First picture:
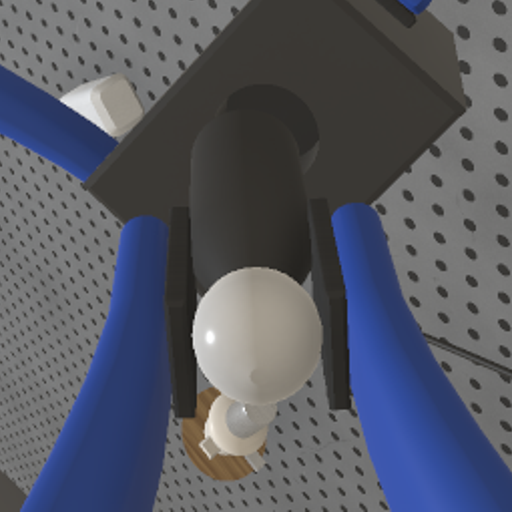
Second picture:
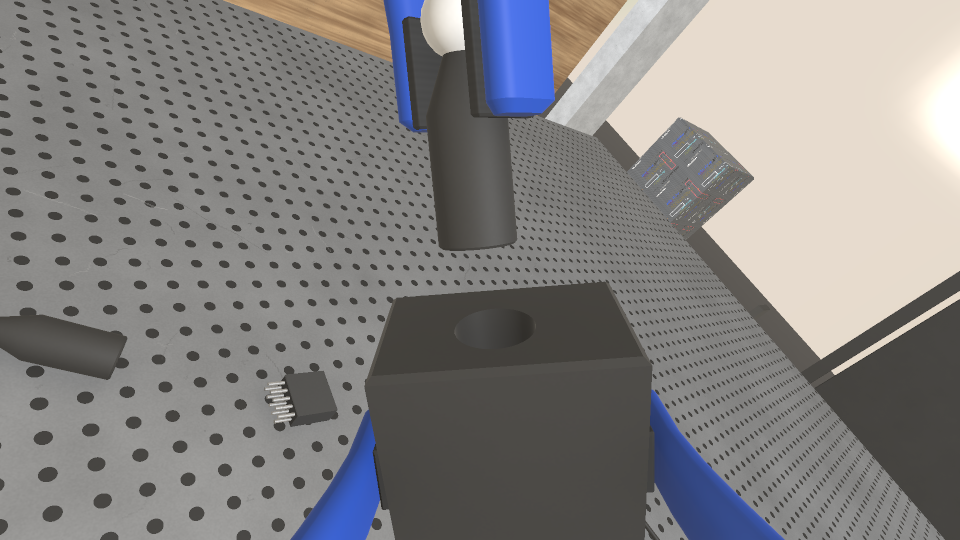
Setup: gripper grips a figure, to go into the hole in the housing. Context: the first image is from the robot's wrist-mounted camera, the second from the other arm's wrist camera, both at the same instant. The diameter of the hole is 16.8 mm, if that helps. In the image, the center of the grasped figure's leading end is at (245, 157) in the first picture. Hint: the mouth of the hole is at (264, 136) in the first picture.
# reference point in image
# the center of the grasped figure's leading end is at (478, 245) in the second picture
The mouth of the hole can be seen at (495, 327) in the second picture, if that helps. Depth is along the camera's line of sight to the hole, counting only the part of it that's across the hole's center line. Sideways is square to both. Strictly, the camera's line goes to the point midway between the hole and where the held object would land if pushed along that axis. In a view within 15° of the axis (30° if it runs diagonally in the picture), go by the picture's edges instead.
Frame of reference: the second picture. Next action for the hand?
Tilt the figure's rear end 14 deg toward the viewer, pivoting on its leading end. Move the figure 2 mm to the right and 2 mm away from the viewer. Then push it straight in.
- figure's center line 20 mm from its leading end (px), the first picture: (250, 232)
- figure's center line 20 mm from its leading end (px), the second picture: (468, 137)
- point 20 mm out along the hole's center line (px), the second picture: (487, 235)
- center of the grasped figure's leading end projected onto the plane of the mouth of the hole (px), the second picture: (486, 332)
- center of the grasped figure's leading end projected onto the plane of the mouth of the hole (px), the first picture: (263, 120)

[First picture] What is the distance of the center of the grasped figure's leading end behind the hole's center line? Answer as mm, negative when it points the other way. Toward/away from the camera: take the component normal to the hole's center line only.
-2

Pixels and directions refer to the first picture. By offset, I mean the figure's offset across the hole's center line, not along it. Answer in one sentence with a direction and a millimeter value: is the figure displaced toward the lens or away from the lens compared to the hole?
It is displaced 2 mm toward the lens.

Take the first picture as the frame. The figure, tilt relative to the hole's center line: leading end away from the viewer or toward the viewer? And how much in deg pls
4 deg toward
